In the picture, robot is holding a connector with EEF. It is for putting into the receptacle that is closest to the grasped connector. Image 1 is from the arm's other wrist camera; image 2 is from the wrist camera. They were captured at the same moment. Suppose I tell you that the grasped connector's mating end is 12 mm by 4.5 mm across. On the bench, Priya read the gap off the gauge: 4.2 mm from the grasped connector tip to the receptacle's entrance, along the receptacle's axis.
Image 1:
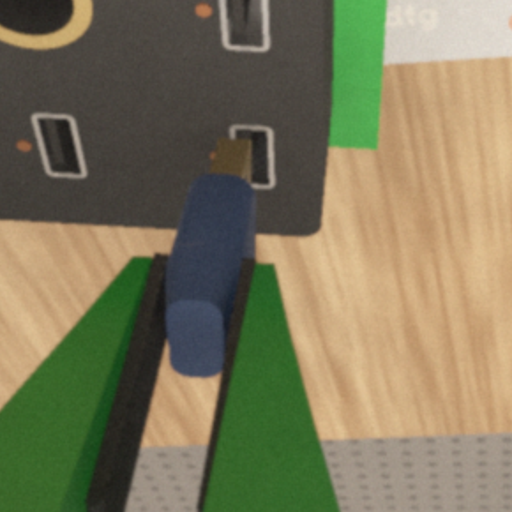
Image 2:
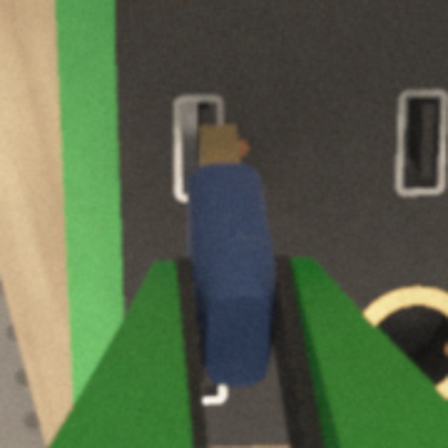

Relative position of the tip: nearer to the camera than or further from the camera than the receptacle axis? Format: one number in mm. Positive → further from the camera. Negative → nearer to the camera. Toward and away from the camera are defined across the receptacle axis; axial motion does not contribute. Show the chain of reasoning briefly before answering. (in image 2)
Image 2: tip at [217, 166], receptacle at [199, 148]
Image 1: tip at [235, 173], receptacle at [252, 157]
Let g be the gap along the axis, d the offset away from image 2's camera, and s the offset to the right in image 2
s ≈ 1.8 mm
In image 2 it looks 2.5 mm out along the axis: 0.27 g + 0.96 d - 0.02 s = 2.5
In image 1 it looks 2.6 mm out along the axis: 0.75 g - 0.63 d + 0.2 s = 2.6
Solving: g = 4.2 mm, d = 1.5 mm
=> 1.5
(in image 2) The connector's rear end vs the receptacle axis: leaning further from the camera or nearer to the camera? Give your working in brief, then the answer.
If it were straight, the connector would be seen about 16° from end-on
It's seen about 32° from end-on
Its rear end leans 32 - 16 = 16° further from the camera, so its tip points nearer to the camera
=> Further
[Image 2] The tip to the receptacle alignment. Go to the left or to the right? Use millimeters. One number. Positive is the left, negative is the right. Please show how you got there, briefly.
Tip at [217, 166], receptacle at [199, 148]
Gap along the axis ≈ 4.2 mm
Pushed straight in, it lands at [215, 157]
Its miss has a component of 14.1 px to the right
Scale that way ≈ 7.93 px/mm
Offset = 14.1 / 7.93 = 1.8 mm
=> 1.8
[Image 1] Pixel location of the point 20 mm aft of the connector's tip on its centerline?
[214, 258]
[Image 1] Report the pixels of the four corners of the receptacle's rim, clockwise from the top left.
[234, 128], [267, 129], [270, 185], [238, 183]
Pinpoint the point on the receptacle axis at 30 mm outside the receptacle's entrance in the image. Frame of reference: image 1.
[227, 329]
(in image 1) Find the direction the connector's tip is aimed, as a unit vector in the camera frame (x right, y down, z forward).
[0.02, -0.55, 0.83]
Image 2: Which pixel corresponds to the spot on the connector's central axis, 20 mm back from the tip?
[228, 258]
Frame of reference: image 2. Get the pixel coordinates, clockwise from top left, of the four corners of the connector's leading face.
[199, 124], [236, 123], [234, 206], [199, 207]
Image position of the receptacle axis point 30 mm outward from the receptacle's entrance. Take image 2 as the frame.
[212, 222]
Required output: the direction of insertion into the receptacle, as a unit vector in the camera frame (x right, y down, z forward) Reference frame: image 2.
[-0.05, -0.35, 0.93]
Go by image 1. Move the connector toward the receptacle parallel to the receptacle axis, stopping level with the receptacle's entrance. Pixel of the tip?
[238, 151]
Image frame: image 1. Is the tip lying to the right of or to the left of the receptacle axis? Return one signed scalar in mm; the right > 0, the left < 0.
-2.1
